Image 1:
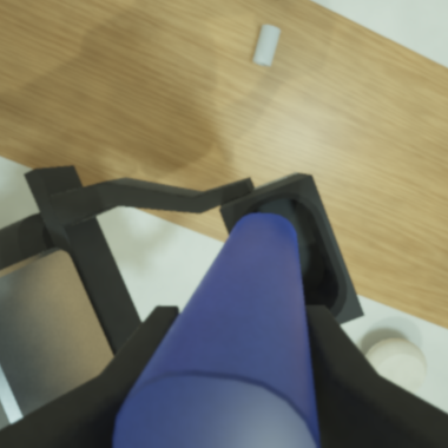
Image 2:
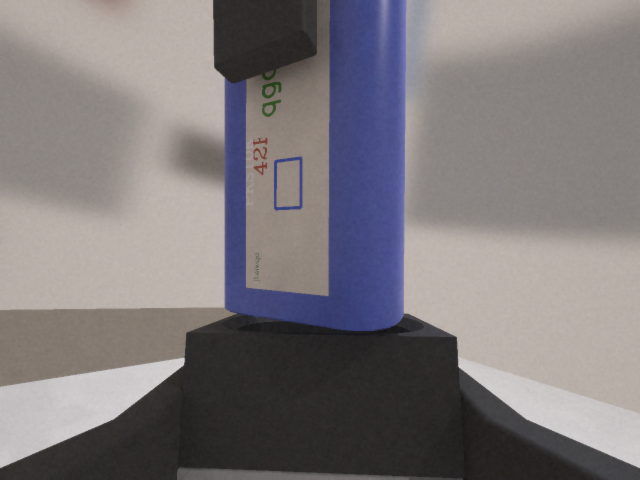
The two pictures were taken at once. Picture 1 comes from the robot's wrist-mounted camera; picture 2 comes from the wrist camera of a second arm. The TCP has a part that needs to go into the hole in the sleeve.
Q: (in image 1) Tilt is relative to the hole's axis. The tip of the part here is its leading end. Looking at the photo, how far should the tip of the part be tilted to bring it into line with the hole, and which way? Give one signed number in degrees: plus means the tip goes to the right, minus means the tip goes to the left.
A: -8°

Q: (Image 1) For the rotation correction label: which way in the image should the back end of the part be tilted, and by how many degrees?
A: Right, 8°

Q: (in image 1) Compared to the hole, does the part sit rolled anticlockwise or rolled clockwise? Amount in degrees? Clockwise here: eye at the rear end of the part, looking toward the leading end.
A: 22° clockwise

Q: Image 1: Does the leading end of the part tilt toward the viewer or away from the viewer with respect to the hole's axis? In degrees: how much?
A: 1° toward

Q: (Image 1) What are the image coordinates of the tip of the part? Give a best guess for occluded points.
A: (263, 271)

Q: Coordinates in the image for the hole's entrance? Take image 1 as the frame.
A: (292, 263)

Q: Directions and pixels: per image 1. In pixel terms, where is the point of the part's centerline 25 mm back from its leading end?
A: (255, 315)

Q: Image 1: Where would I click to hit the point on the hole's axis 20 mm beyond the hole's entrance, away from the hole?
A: (304, 287)

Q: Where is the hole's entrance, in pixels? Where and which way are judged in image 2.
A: (322, 320)

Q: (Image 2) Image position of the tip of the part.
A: (310, 308)

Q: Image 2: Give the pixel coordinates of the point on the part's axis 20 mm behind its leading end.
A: (310, 206)

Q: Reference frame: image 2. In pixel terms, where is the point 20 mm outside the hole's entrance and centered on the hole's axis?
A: (322, 233)

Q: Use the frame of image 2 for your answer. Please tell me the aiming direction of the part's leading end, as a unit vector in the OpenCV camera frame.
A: [0.00, 1.00, 0.01]

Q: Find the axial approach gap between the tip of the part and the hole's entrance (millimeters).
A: 3.7

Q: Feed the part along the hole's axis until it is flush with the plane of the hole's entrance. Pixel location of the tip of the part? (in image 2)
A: (310, 328)

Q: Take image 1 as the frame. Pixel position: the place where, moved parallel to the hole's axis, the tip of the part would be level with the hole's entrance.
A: (262, 267)
